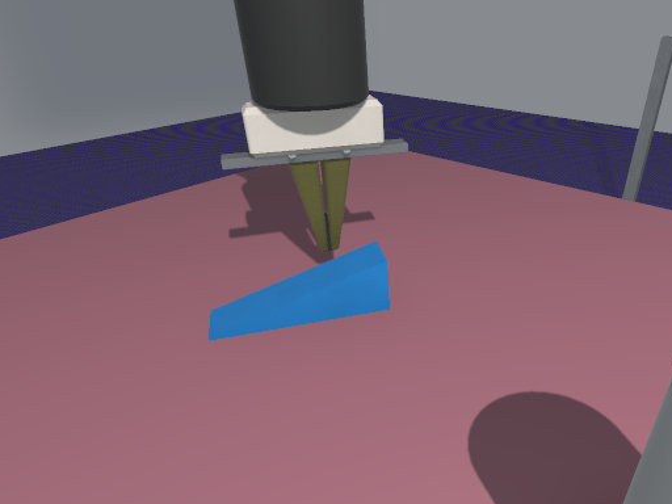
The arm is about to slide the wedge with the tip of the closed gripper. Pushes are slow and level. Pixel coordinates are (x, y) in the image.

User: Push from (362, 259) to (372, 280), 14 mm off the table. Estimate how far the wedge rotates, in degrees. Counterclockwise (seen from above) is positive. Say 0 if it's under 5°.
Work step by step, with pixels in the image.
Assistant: In the image, it goes mostly down.
The center of mass is at (323, 292).
The push's line passes right of the center of mass.
Pushing down, right of the center of mass, turns it clockwise.
Answer: -16
